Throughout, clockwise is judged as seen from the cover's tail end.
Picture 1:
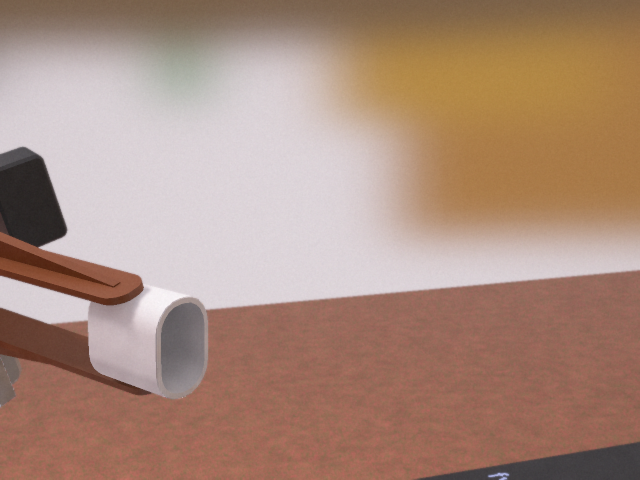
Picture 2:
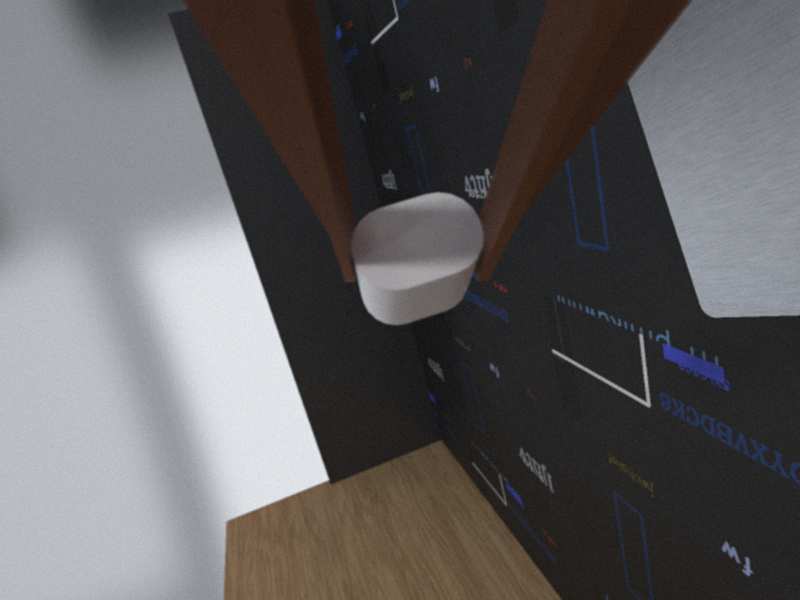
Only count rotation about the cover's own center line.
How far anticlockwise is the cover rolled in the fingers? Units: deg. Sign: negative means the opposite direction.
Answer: 18.6
